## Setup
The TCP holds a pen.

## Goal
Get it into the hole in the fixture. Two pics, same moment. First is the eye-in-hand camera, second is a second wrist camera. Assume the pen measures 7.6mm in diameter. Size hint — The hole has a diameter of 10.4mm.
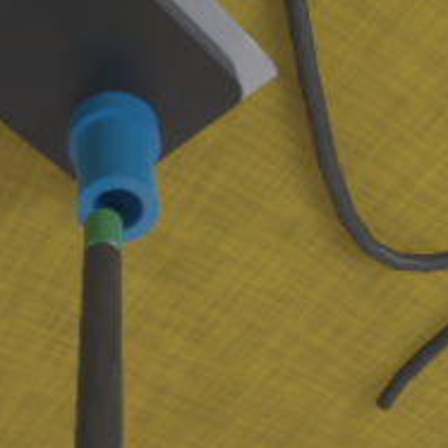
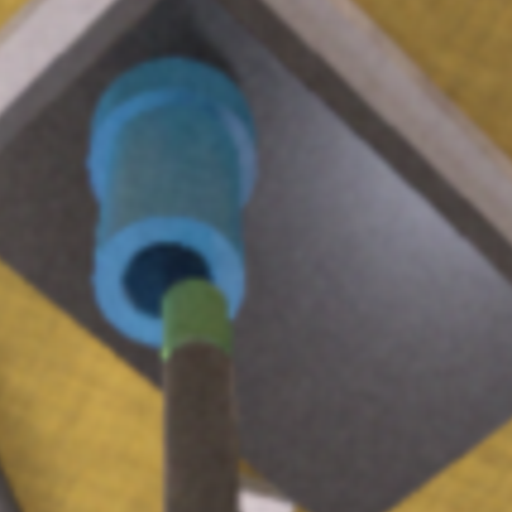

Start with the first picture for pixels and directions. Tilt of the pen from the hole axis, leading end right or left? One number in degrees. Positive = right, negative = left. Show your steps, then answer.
Leading end at (102,221)
50 mm back along its center line: (99,387)
If it were straight, that would be at (107,388)
The difference has a component of 7.4 px left
At about 6.12 px/mm, that's 7.4 / 6.12 = 1.2 mm
Its tail end leans asin(1.2 / 50) = 1° that way, so its leading end points right
So: 1
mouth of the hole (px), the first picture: (117,210)
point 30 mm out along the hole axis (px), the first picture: (121,297)
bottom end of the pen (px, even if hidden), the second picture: (195,304)
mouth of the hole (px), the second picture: (169,282)
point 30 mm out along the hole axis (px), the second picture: (164,439)
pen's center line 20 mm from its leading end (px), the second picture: (199,408)
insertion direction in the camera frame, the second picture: [0.00, -0.59, 0.80]
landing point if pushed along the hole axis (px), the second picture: (195,283)
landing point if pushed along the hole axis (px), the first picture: (102,209)
